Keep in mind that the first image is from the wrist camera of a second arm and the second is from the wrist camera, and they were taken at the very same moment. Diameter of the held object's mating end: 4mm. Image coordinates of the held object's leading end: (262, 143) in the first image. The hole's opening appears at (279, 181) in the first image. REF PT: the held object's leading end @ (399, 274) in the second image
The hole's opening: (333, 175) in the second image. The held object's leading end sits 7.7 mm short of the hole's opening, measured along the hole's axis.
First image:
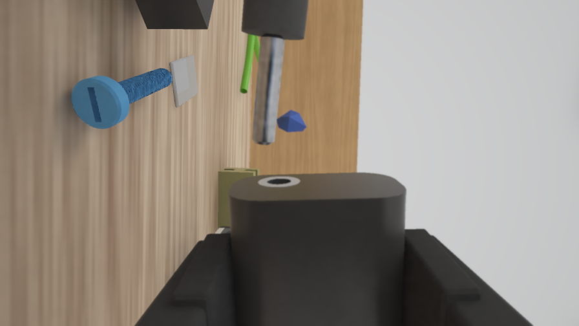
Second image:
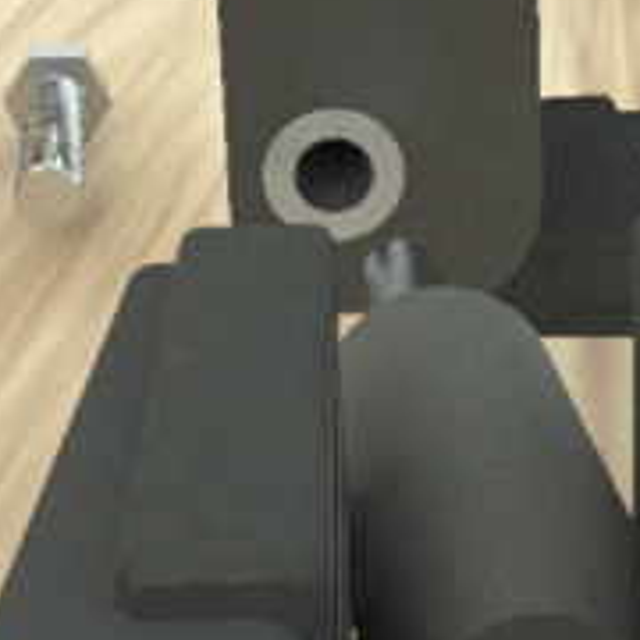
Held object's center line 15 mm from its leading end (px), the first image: (271, 54)
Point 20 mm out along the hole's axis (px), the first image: (275, 71)
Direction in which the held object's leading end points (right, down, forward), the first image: [-0.11, 0.97, 0.23]
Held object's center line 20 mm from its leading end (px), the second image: (445, 420)
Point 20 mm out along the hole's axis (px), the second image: (348, 345)
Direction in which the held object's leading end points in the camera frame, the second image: [-0.05, -0.11, 0.99]
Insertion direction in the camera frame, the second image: [-0.02, -0.25, 0.97]
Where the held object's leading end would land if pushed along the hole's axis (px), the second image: (390, 213)
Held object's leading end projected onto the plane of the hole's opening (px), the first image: (264, 186)
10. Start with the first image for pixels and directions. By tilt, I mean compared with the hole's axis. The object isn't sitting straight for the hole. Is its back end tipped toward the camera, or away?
Toward
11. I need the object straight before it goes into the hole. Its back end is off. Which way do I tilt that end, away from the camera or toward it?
Away from the camera.
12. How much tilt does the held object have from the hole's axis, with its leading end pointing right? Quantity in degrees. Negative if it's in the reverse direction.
-8
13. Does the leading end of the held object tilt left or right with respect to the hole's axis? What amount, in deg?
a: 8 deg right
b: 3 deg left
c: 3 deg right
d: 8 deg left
d
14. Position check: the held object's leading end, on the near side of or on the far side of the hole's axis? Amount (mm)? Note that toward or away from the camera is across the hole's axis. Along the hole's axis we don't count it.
2.9 mm to the near side
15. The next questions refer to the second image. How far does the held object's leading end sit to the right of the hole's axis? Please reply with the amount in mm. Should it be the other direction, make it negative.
+2.9
